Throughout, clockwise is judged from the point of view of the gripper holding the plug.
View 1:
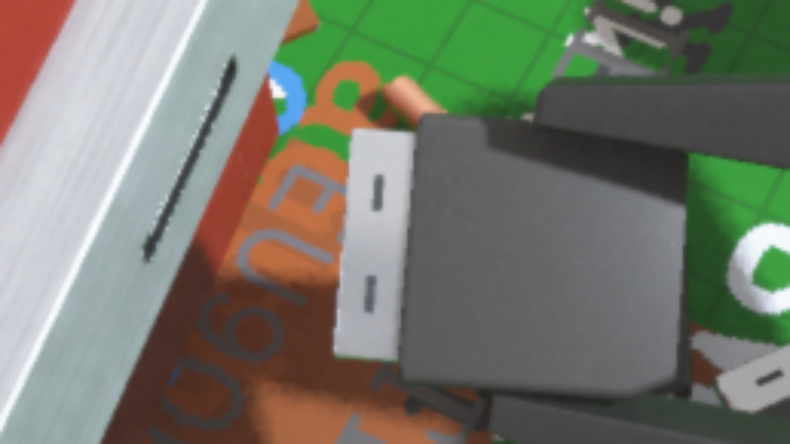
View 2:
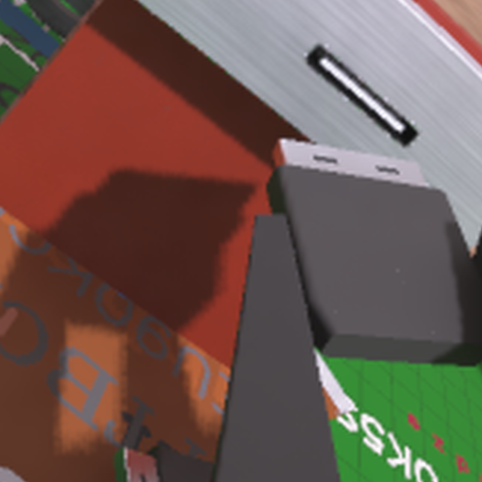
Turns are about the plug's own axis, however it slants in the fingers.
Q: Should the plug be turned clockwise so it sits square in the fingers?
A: no

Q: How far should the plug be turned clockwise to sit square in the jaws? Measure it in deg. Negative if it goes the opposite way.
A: -13
